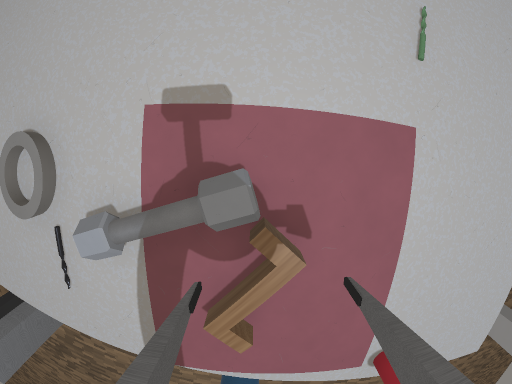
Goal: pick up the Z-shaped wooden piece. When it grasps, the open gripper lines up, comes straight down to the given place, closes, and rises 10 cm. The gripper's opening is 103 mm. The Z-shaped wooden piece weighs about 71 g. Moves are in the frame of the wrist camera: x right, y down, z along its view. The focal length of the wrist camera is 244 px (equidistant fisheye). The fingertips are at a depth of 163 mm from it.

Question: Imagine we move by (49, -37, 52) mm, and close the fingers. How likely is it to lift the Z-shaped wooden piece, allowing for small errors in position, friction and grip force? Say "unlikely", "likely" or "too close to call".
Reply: unlikely

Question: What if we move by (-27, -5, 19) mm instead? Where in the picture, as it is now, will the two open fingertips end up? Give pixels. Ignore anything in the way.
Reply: (173, 269) and (303, 269)

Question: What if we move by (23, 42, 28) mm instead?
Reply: (238, 317) and (353, 309)

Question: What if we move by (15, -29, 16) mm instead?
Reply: (224, 242) and (356, 237)

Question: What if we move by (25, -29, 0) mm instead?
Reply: (236, 247) and (377, 240)
